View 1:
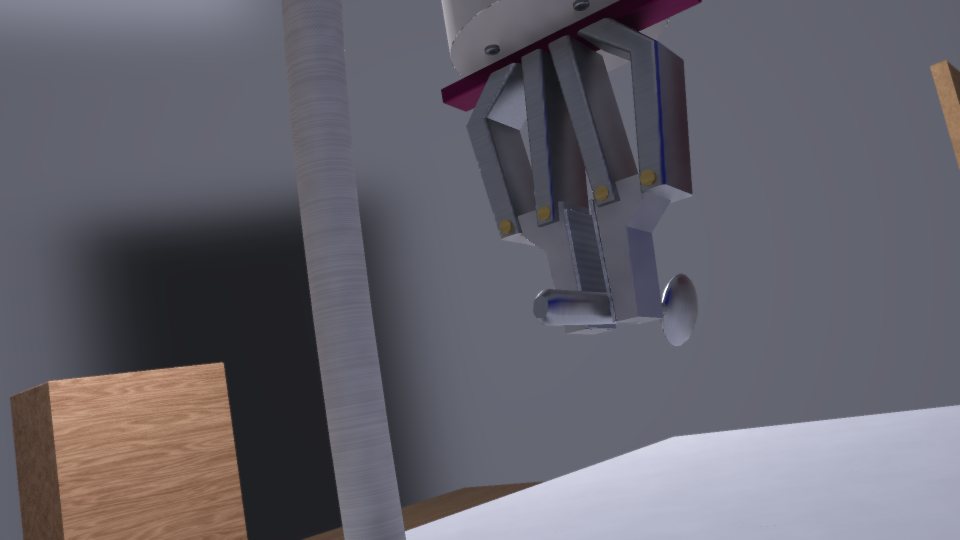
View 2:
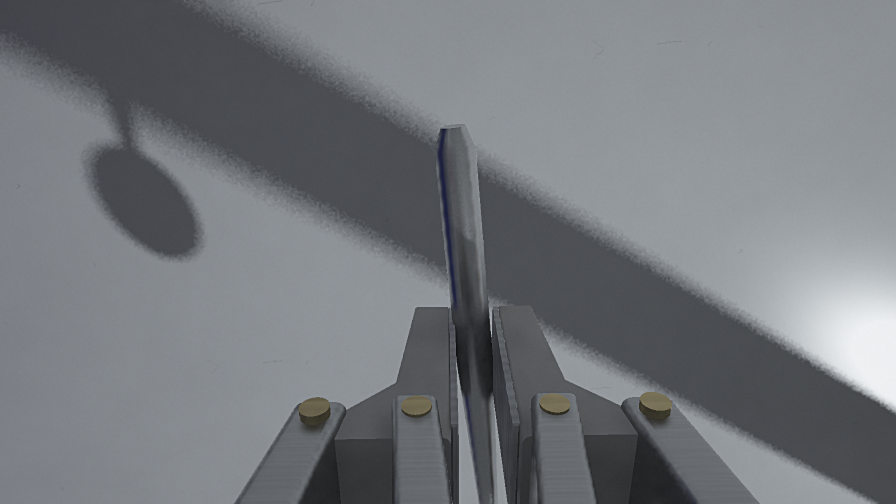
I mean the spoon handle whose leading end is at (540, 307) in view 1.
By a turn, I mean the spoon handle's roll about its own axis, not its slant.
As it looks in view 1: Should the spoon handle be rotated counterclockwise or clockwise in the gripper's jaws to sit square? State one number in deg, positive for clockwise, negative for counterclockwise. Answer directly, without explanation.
-17
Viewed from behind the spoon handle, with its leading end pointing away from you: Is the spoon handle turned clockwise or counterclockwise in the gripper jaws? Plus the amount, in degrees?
17° counterclockwise
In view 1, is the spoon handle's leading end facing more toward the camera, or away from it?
Toward
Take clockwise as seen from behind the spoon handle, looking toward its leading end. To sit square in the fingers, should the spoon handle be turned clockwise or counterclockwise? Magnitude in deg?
17° clockwise
